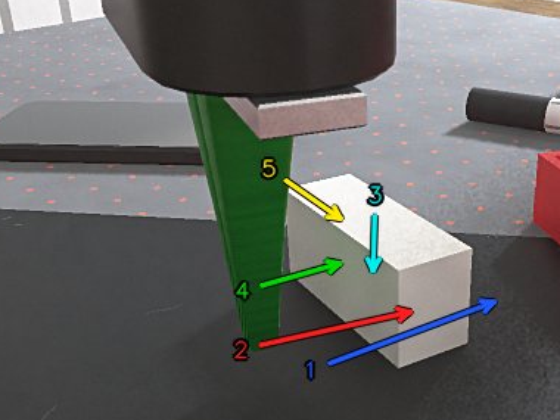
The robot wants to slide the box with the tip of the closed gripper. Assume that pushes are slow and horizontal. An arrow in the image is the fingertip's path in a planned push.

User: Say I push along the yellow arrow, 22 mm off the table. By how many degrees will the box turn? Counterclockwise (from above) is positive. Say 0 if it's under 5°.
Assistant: 0

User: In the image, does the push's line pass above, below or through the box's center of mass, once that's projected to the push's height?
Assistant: Through it

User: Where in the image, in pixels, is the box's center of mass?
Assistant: (371, 262)

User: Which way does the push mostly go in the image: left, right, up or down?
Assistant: right
